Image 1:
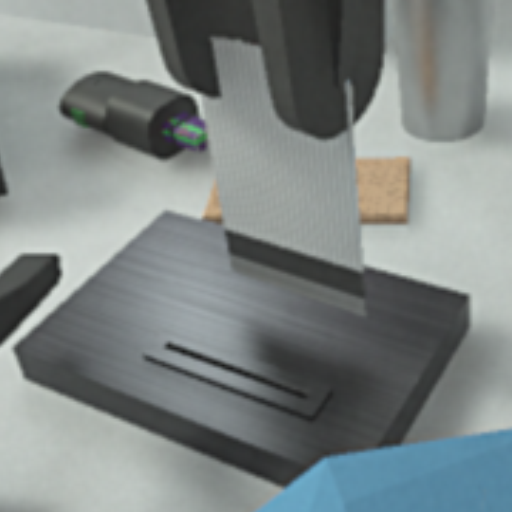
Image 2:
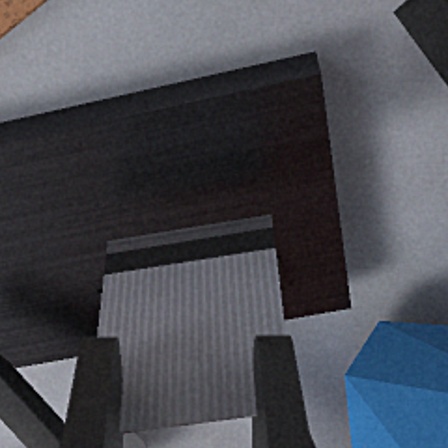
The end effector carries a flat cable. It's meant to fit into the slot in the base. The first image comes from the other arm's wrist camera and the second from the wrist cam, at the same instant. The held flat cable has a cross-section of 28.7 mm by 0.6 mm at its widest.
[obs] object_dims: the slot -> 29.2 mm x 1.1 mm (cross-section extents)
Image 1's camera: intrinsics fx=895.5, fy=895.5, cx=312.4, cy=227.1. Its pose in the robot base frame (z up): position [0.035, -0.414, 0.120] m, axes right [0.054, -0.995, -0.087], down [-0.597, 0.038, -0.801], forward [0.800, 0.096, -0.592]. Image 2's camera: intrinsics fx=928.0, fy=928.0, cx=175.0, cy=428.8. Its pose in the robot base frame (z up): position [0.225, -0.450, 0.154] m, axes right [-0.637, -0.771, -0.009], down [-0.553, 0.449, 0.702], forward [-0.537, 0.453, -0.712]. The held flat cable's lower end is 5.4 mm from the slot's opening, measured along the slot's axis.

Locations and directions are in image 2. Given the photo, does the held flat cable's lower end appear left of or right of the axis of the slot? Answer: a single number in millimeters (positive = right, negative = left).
-0.4

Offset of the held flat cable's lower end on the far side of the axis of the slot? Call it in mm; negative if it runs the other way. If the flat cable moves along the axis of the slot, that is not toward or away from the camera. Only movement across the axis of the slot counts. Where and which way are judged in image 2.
-17.3

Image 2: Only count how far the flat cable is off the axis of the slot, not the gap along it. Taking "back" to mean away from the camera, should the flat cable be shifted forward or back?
back

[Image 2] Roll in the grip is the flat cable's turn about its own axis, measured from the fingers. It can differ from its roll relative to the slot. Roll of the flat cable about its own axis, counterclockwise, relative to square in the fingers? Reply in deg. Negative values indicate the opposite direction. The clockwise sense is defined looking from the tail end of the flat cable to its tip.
10

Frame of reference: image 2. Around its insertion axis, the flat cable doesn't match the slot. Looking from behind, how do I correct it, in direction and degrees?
Counter-clockwise by 2°
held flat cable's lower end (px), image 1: [296, 291]
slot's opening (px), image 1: [233, 369]
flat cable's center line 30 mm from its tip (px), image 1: [278, 150]
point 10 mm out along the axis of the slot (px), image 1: [225, 326]
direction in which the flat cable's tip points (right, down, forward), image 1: [0.09, 0.80, 0.59]
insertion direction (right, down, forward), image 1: [0.09, 0.80, 0.59]
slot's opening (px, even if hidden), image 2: [191, 292]
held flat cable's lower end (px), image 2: [188, 229]
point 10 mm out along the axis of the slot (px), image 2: [191, 325]
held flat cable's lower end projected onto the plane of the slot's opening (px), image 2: [188, 212]
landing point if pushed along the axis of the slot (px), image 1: [299, 314]
